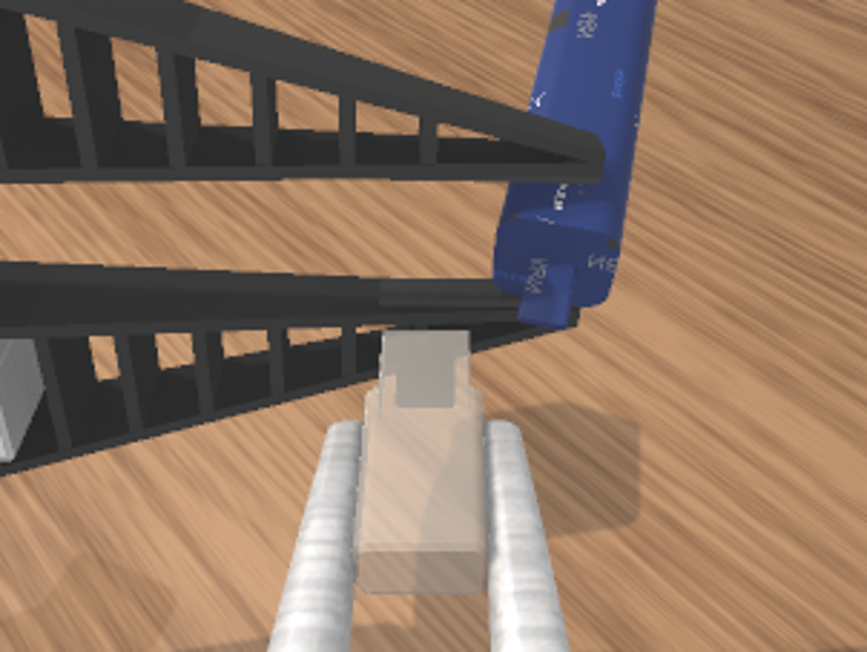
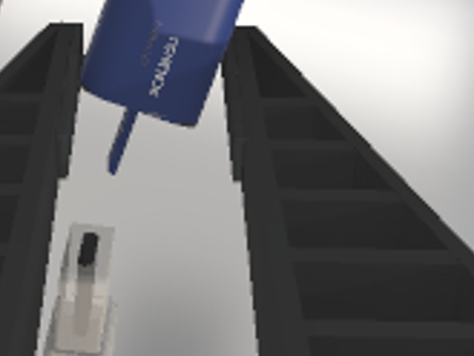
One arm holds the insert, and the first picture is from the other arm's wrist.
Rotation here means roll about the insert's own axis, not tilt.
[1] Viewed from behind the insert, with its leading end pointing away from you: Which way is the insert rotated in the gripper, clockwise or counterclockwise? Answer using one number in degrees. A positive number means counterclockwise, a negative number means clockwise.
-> 2.7
